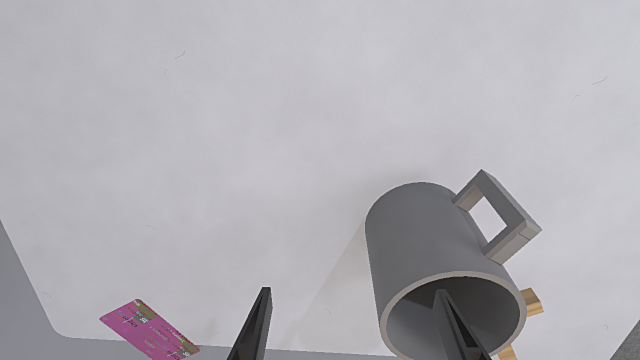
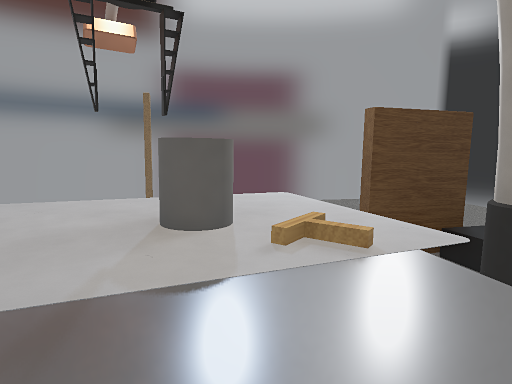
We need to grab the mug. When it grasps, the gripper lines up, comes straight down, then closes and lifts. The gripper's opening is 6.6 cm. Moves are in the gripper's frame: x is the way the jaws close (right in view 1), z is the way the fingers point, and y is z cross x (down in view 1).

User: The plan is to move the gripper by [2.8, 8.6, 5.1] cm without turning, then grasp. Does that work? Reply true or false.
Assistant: false

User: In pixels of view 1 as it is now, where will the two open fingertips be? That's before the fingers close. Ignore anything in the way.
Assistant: [335, 329] and [436, 331]

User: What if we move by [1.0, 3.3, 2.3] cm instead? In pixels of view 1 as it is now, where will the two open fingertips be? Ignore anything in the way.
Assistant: [302, 307] and [431, 309]

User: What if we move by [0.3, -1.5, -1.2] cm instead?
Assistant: [271, 293] and [458, 296]
